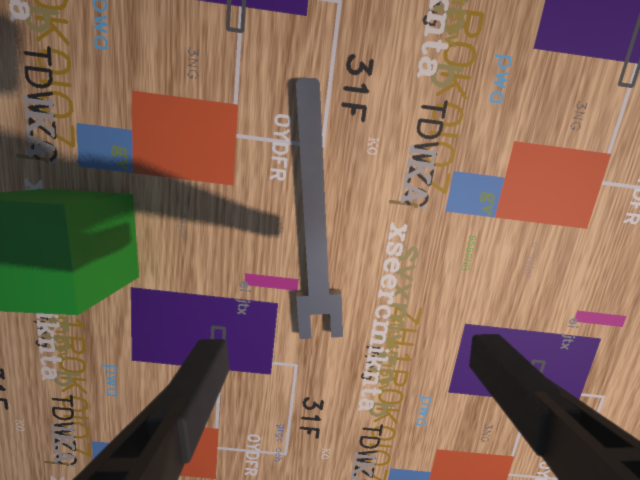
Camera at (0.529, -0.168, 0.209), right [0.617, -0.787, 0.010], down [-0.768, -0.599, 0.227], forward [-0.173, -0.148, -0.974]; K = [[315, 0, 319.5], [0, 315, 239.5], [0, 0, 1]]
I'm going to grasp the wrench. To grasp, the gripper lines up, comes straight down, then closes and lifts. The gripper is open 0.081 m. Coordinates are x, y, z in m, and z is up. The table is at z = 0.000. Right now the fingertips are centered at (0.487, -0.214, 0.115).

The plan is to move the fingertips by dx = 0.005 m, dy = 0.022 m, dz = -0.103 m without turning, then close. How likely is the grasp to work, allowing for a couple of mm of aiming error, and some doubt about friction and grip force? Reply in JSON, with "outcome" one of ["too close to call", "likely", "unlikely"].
{"outcome": "unlikely"}

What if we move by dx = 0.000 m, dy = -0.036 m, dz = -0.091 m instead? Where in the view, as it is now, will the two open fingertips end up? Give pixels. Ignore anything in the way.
(314, 302) and (442, 300)

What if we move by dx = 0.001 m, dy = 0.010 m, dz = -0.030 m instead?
(230, 298) and (421, 295)

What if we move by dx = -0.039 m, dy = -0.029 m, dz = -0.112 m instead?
(274, 324) and (387, 322)

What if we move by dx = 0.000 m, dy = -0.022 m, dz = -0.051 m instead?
(292, 319) and (452, 316)

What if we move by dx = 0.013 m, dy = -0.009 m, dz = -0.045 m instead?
(286, 291) and (458, 288)

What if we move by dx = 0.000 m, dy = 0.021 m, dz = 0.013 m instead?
(154, 342) and (439, 337)

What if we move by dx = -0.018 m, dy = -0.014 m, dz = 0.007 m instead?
(227, 429) and (471, 424)
